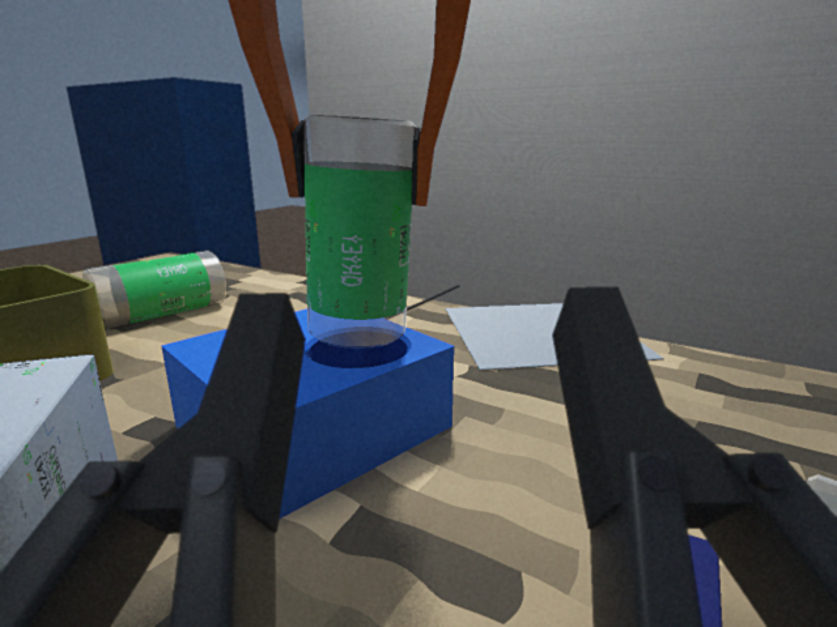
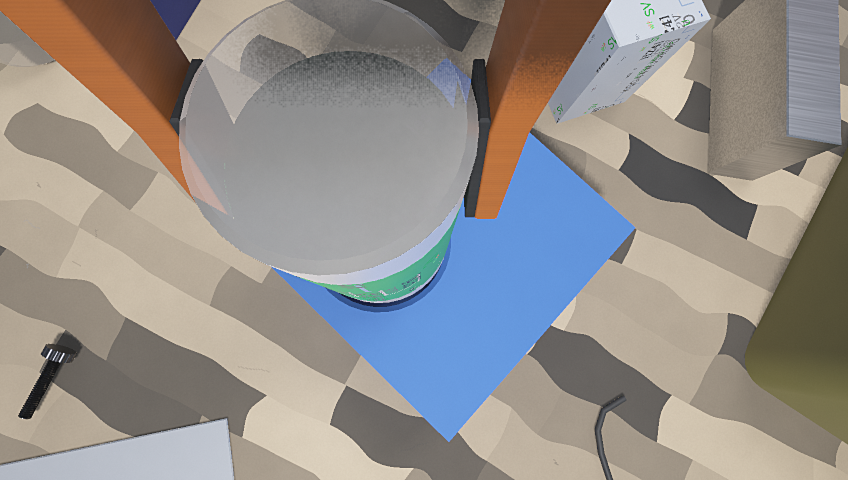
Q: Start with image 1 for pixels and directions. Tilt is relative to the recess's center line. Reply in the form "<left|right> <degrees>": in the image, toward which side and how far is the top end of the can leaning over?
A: right 3
